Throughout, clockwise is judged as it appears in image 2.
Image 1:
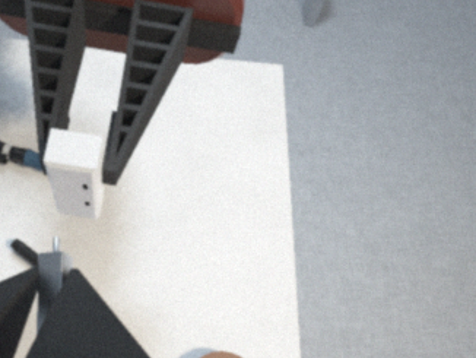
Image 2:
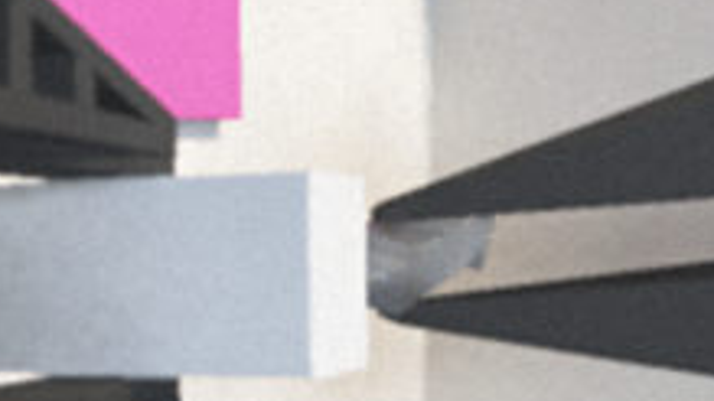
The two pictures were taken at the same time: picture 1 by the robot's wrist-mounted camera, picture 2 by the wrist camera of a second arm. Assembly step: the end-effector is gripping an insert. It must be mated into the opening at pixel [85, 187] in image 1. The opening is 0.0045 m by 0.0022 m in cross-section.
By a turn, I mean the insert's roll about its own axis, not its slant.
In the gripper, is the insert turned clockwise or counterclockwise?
Clockwise
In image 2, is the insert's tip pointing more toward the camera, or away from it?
Toward
